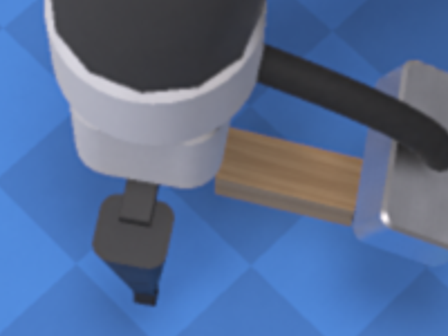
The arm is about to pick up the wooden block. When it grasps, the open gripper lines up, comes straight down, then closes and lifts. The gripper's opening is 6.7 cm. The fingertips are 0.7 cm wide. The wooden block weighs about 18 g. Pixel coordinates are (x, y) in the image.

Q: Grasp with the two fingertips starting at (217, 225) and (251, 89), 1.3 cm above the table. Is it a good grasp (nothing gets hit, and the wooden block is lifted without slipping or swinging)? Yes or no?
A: Yes
